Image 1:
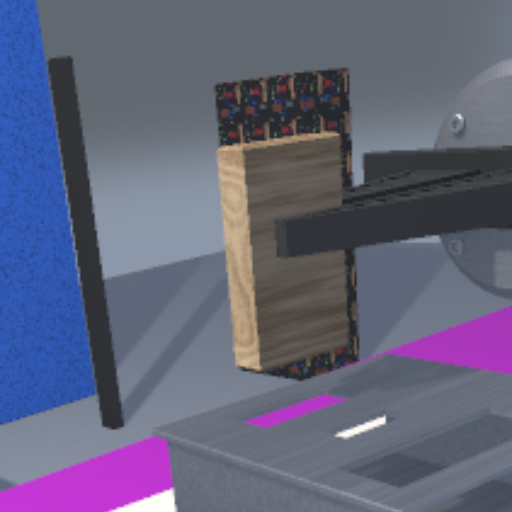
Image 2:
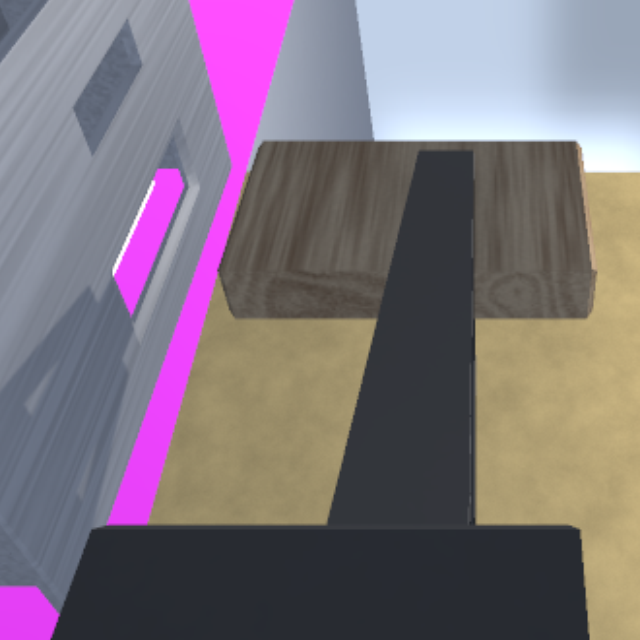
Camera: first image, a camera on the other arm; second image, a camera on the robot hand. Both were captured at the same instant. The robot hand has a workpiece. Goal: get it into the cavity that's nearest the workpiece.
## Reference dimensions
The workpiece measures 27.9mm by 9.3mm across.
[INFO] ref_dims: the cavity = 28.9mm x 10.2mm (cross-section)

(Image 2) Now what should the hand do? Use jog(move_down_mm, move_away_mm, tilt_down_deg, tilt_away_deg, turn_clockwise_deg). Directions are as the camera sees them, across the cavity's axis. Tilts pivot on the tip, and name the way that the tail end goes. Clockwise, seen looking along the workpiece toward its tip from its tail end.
jog(0.0, 0.0, 0, 0, -1)
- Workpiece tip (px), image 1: (293, 357)
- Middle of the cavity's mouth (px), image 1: (296, 405)
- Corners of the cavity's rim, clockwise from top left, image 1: (237, 417), (324, 388), (352, 394), (265, 424)
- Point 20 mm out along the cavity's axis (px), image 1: (290, 325)
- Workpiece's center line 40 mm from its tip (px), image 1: (281, 183)
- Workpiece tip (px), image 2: (244, 224)
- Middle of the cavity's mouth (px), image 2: (160, 224)
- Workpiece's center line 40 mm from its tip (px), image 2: (522, 224)
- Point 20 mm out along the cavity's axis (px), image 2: (299, 224)
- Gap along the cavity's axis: 12.1 mm
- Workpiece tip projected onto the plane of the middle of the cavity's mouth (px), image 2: (160, 224)
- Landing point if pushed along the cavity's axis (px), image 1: (296, 405)
